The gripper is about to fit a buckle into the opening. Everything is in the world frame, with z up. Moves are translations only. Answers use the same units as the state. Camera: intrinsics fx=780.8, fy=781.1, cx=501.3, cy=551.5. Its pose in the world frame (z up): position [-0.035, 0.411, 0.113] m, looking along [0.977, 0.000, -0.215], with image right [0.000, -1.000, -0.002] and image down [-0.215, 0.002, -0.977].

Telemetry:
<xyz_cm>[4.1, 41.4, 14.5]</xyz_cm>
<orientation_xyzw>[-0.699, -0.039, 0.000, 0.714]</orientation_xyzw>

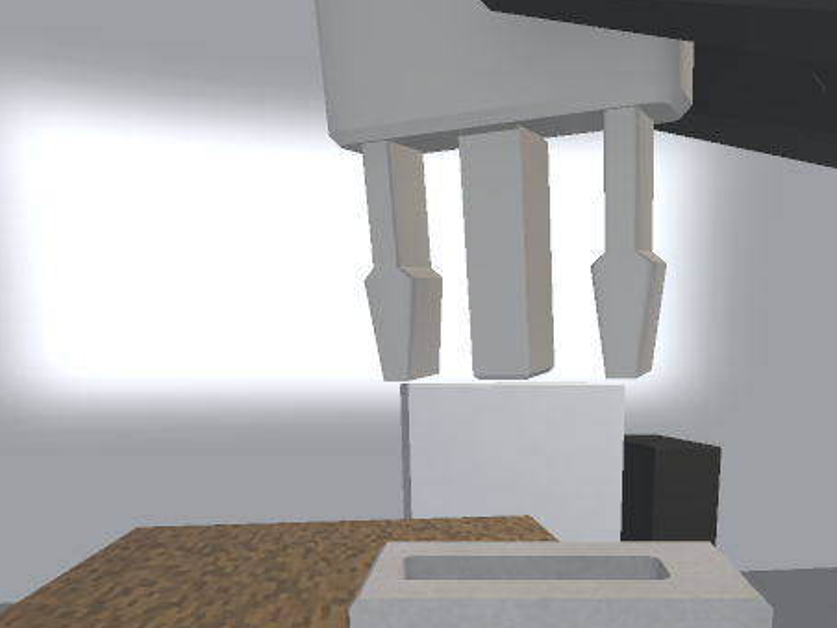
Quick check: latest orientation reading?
[-0.699, -0.039, 0.000, 0.714]
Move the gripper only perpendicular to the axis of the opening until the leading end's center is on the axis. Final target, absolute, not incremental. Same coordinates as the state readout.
[4.5, 41.2, 14.5]
